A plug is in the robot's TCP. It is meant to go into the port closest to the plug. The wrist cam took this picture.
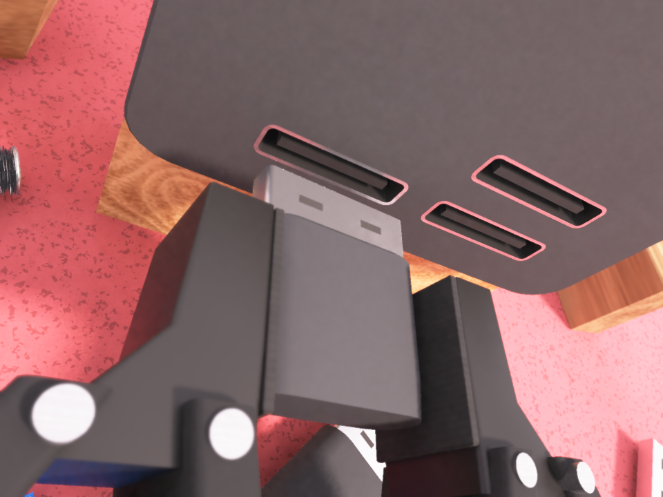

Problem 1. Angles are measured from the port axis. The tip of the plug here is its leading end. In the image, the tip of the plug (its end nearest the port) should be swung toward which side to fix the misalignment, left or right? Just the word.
right
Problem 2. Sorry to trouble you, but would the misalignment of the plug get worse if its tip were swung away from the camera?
No
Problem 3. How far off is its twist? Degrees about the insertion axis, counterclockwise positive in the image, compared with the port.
-6
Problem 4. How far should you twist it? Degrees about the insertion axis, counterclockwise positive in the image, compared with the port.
+6
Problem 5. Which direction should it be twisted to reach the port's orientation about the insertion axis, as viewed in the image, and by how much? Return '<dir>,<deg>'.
counterclockwise,6
